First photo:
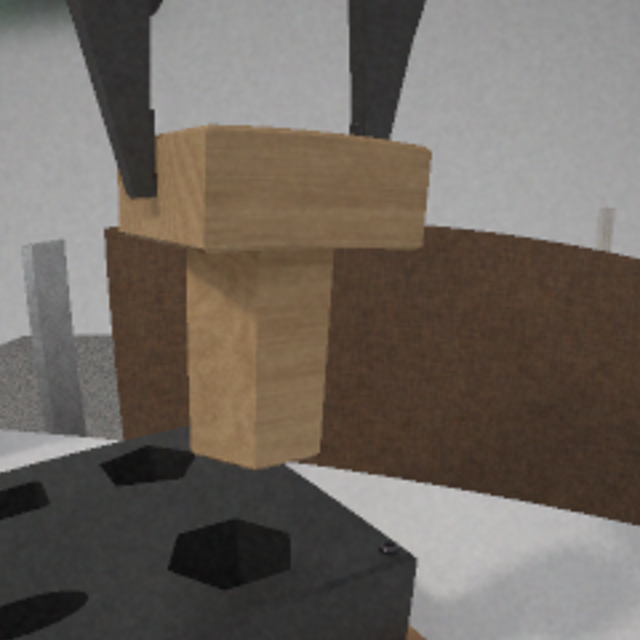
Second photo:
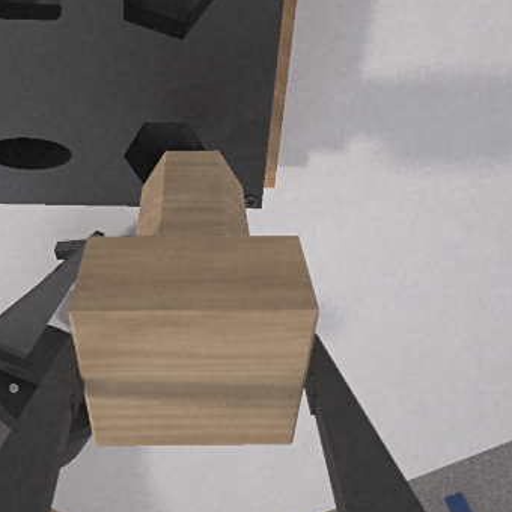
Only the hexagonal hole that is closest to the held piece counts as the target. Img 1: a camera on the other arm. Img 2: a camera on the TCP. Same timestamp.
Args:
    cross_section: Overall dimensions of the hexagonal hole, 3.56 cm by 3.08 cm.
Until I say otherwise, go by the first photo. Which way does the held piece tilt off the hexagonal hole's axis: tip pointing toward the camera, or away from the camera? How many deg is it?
Away, 3°

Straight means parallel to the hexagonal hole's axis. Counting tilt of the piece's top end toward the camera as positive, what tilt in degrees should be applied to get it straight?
-3°

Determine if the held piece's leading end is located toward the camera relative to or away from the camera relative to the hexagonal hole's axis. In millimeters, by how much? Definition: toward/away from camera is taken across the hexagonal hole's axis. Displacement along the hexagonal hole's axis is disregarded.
Away, 8.2 mm

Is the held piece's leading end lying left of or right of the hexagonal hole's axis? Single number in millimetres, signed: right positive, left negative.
7.6

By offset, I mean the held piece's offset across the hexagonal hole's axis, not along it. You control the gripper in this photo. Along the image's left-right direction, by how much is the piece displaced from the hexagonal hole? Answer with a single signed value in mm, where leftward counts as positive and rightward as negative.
-7.6 mm

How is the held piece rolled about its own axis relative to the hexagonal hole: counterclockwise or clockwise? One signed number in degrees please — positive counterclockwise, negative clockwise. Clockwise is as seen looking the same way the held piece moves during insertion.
1
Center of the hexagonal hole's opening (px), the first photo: (230, 551)
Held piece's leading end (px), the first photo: (256, 441)
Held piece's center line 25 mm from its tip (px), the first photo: (257, 345)
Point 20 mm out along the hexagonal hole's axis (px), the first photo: (226, 481)
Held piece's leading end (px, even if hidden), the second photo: (192, 185)
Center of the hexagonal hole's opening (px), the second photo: (166, 156)
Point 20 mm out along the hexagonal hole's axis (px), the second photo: (164, 183)
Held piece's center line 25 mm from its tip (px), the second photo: (192, 234)
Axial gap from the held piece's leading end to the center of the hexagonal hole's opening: 26.9 mm
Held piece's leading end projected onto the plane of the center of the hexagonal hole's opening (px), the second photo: (192, 148)
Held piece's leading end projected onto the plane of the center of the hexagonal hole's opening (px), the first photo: (258, 533)
